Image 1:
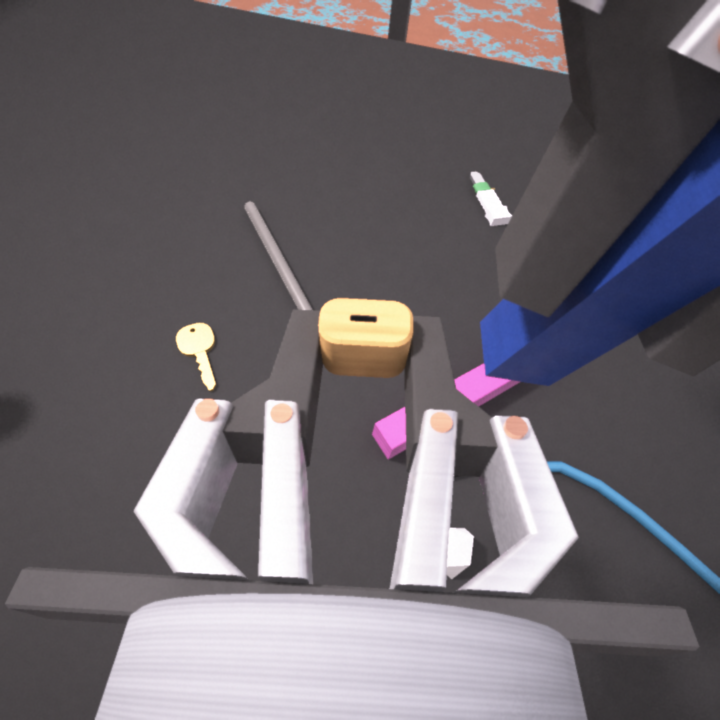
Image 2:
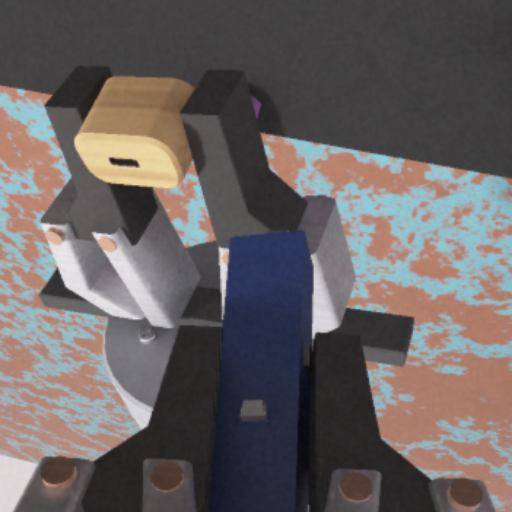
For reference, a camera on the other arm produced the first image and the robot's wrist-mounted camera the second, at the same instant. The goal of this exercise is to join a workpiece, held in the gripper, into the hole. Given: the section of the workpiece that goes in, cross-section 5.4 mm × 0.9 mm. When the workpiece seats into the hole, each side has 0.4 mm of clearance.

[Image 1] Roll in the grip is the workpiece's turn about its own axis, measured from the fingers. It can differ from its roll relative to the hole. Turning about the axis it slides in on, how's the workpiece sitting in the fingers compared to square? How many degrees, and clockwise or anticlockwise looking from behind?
14 degrees anticlockwise

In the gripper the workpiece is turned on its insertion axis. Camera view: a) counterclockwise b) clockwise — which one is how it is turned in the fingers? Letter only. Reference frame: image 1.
a

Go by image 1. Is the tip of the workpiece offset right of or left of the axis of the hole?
Right

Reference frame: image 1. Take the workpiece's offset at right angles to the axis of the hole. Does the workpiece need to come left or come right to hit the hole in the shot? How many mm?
Left, 31.8 mm

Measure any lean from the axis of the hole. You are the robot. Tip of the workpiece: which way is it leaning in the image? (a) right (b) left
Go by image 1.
b

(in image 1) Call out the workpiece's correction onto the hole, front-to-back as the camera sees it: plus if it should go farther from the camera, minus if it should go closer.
+3.7 mm
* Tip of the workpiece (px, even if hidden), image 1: (501, 363)
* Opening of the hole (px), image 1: (363, 318)
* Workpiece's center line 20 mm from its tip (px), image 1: (564, 314)
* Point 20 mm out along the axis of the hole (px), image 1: (366, 257)
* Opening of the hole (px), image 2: (124, 162)
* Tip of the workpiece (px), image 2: (274, 231)
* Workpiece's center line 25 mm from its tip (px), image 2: (268, 346)
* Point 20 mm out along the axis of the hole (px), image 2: (83, 244)
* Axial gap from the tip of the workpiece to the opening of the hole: 3.2 mm
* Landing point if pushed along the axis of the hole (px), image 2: (278, 219)
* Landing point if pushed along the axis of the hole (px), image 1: (496, 370)
